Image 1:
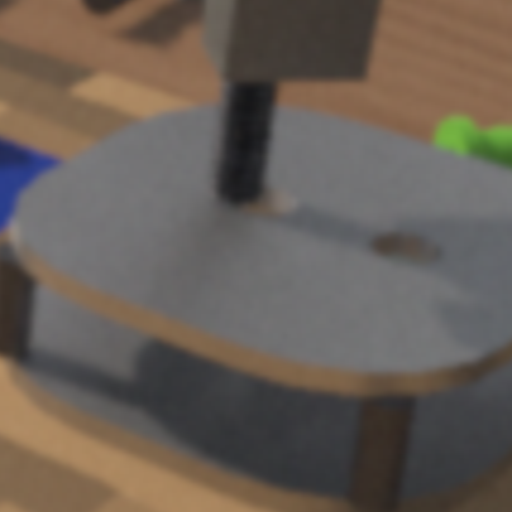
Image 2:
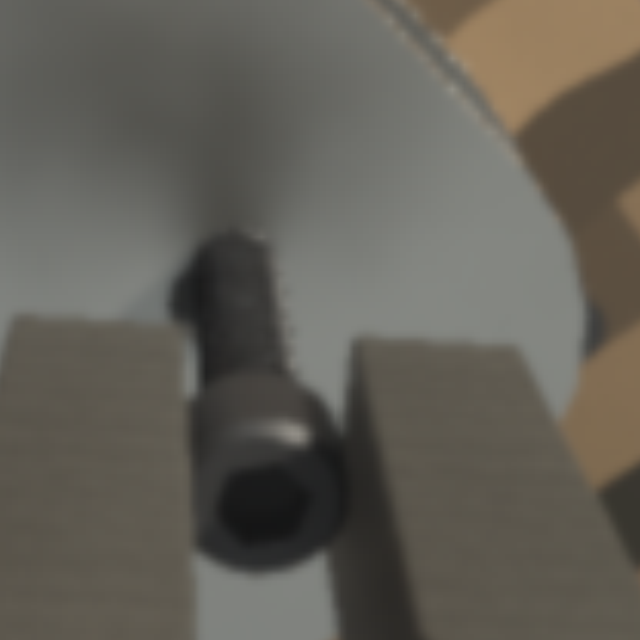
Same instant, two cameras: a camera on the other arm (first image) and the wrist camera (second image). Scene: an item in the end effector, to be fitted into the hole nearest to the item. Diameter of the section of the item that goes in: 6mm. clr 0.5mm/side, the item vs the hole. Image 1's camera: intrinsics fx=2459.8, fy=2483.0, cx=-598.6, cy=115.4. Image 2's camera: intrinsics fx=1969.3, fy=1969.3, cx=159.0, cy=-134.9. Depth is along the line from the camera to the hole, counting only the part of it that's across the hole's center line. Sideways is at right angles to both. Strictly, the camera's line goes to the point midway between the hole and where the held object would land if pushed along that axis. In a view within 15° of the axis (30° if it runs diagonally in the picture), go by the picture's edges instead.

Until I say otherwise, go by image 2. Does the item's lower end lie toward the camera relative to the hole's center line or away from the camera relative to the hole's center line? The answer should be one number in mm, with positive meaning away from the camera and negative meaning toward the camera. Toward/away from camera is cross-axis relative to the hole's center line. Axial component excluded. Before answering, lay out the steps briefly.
Image 2: tip at (235, 267), hole at (221, 302)
Image 1: tip at (235, 194), hole at (261, 199)
Let g be the gap along the axis, d the offset away from image 2's camera, and s the offset to the right in image 2
s ≈ 1.4 mm
In image 2 it looks -2.0 mm out along the axis: 0.49 g + 0.87 d - 0.01 s = -2.0
In image 1 it looks 0.2 mm out along the axis: 0.9 g + 0.24 d + 0.37 s = 0.2
Solving: g = 0.3 mm, d = -2.5 mm
Final answer: -2.5
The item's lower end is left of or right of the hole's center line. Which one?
right
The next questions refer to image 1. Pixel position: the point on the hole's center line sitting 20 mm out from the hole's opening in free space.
(283, 28)
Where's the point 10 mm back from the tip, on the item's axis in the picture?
(246, 112)
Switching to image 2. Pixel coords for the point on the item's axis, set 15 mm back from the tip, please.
(249, 390)
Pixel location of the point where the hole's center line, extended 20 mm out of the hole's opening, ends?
(255, 479)
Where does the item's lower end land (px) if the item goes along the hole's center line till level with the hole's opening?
(235, 265)
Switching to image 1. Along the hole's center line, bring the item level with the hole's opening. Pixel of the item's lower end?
(234, 197)
